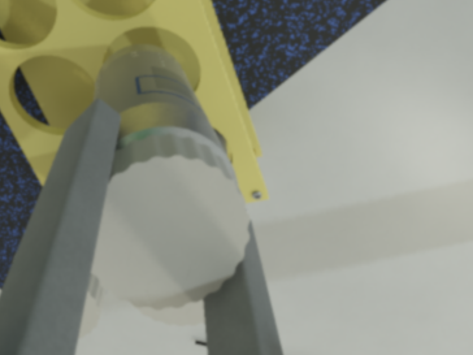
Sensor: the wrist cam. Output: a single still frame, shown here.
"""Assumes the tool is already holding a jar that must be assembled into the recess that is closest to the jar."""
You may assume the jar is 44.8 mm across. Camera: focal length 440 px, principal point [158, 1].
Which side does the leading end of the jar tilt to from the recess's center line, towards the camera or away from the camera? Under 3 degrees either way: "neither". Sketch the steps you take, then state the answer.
Leading end at [140, 86]
50 mm back along its center line: [148, 130]
If it were straight, that would be at [122, 156]
The difference has a component of 27.4 px towards the camera
At about 2.06 px/mm, that's 27.4 / 2.06 = 13.3 mm
Its back end leans asin(13.3 / 50) = 15° that way, so its leading end points away from the camera
=> Away
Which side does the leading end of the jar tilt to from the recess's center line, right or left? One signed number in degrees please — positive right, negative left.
-9
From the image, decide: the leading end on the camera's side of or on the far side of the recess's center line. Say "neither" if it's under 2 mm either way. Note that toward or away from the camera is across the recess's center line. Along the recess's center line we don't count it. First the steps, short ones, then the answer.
Leading end at [140, 86], recess at [151, 71]
Gap along the axis ≈ 7.4 mm
Pushed straight in, it lands at [143, 79]
Its miss has a component of 9.3 px away from the camera
Scale that way ≈ 1.69 px/mm
Offset = 9.3 / 1.69 = 5.5 mm
=> Far side
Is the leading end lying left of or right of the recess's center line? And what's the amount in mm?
Left, 3.0 mm
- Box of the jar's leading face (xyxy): [99, 46, 181, 125]
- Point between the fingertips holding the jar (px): [160, 178]
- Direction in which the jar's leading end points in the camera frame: [-0.10, -0.15, 0.98]
